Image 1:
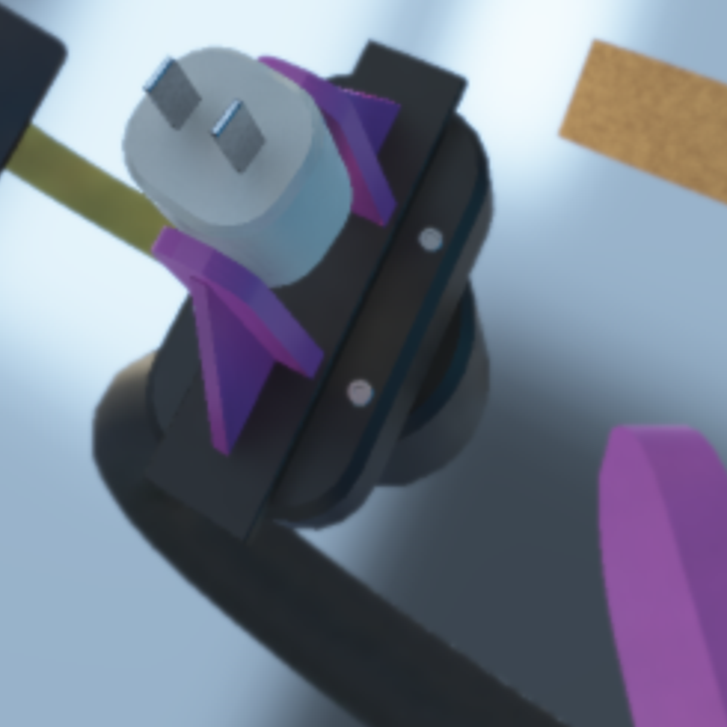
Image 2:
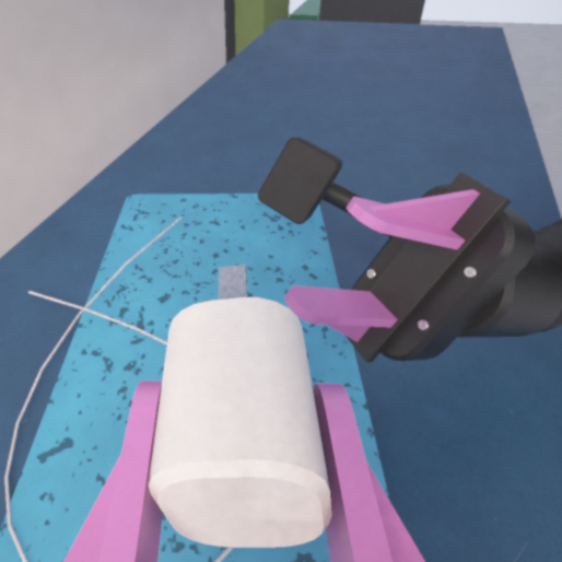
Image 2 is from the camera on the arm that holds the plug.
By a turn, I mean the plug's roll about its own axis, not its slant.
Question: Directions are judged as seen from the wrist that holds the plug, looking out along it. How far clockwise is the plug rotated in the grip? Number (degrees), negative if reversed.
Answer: -8

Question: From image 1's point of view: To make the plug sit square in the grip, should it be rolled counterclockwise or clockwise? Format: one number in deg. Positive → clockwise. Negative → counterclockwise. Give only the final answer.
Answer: -8

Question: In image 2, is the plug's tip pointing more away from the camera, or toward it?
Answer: away

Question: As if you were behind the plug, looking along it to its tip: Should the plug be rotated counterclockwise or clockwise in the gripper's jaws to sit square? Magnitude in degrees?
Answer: clockwise, 8°
